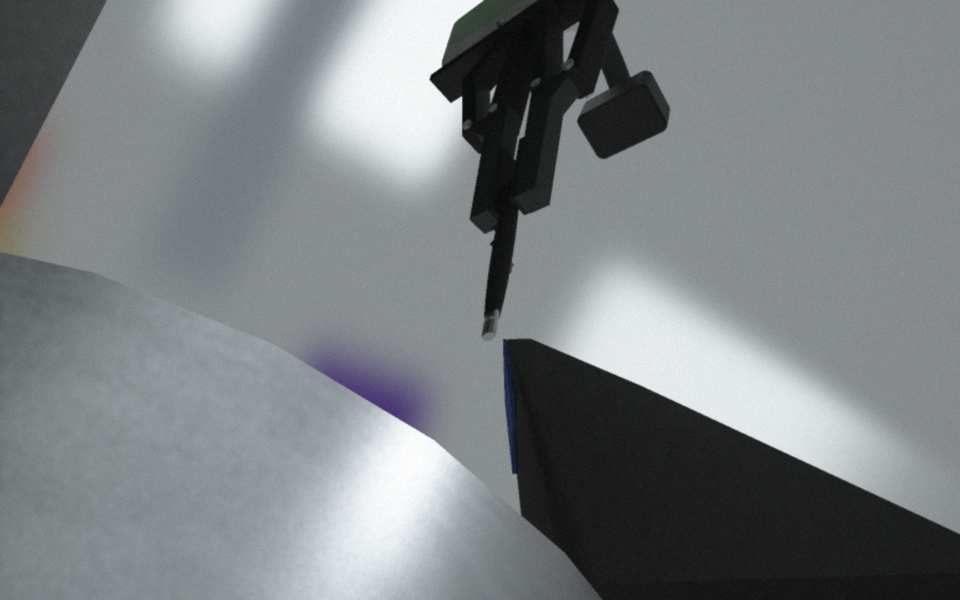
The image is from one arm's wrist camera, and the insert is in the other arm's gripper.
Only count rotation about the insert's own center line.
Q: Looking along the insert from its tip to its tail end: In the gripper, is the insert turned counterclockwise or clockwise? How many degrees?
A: Counterclockwise, 18°
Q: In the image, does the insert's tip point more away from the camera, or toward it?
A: Toward
